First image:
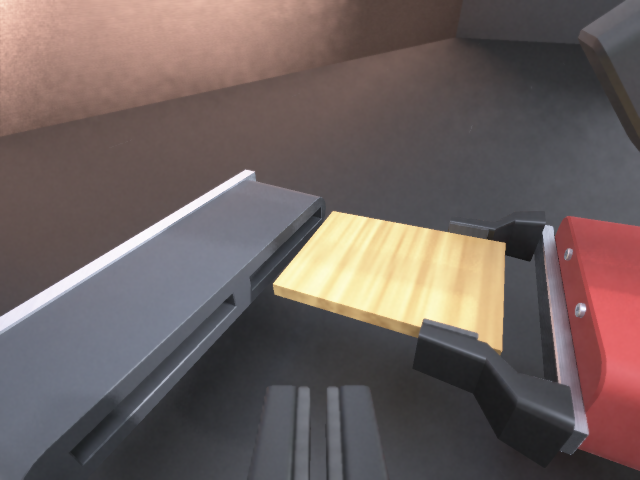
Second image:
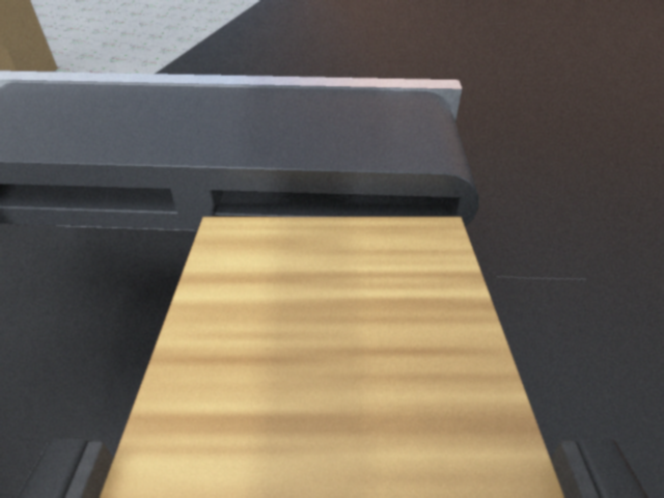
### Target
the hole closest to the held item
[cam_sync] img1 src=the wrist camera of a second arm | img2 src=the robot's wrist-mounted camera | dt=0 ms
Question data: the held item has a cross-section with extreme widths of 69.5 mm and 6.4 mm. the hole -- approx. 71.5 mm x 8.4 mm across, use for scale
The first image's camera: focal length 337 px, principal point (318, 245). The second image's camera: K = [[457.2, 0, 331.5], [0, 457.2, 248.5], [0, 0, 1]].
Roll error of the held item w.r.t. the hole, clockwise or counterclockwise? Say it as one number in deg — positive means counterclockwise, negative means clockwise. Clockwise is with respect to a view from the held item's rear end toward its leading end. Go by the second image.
0.0
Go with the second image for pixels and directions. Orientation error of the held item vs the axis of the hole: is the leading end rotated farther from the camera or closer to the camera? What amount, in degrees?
farther, 2.5°
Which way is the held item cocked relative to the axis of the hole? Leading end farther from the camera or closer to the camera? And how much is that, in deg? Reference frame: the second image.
farther, 2.5°
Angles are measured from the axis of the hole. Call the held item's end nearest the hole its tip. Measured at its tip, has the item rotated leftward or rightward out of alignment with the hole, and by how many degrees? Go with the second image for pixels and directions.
Leftward, 2.9°
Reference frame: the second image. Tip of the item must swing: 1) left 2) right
2
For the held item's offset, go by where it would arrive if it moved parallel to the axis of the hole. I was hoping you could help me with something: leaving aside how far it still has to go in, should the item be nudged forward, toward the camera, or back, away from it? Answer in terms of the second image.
back
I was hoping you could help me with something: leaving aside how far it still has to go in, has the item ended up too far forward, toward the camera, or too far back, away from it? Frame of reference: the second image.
forward
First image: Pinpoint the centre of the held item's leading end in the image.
(307, 247)
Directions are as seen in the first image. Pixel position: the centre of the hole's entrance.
(291, 243)
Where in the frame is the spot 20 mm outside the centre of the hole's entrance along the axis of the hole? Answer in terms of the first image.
(324, 253)
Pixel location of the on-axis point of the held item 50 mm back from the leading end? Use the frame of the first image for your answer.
(401, 269)
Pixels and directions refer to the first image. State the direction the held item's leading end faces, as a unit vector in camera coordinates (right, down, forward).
[-0.91, -0.21, 0.37]
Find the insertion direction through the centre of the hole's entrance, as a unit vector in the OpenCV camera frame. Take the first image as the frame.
[-0.88, -0.27, 0.38]
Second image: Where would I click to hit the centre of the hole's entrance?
(334, 206)
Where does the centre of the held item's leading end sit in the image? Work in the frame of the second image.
(331, 226)
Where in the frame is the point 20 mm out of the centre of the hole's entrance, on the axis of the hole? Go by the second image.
(330, 252)
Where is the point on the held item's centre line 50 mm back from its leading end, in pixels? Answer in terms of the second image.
(331, 384)
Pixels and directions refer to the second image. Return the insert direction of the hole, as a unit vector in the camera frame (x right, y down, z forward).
[0.05, -0.67, 0.74]
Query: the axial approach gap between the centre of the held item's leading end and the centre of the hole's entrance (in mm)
10 mm
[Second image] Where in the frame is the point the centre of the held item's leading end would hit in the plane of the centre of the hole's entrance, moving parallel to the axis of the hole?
(333, 204)
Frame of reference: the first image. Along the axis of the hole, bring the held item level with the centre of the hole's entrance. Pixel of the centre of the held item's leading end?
(291, 242)
